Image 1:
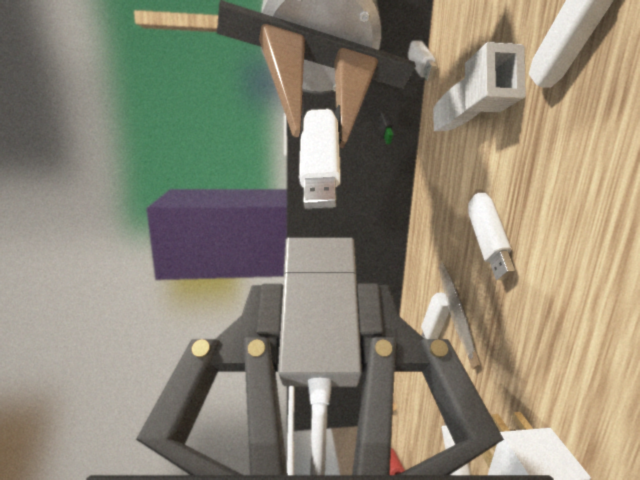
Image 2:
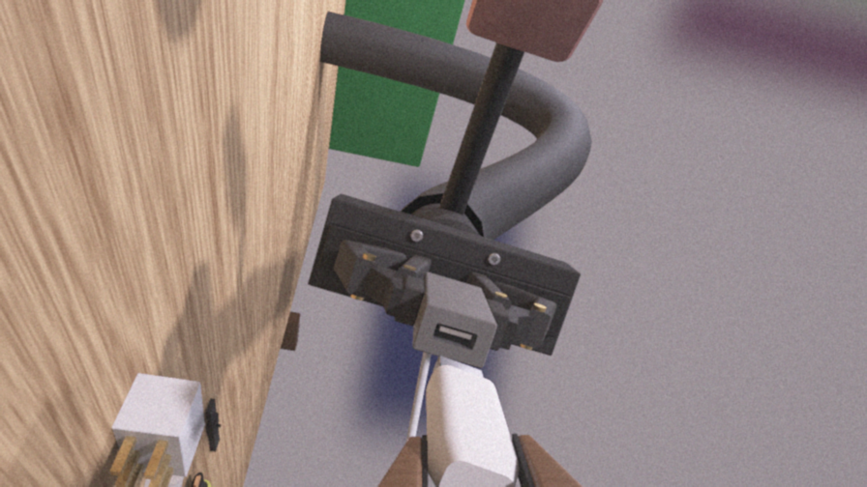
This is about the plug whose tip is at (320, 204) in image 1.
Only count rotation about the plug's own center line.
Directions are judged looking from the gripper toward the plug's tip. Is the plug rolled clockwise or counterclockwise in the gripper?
Clockwise

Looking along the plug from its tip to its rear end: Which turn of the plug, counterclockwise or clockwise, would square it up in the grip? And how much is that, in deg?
21.8° clockwise

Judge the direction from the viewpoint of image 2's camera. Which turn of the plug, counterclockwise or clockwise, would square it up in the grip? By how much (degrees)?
21.8° counterclockwise
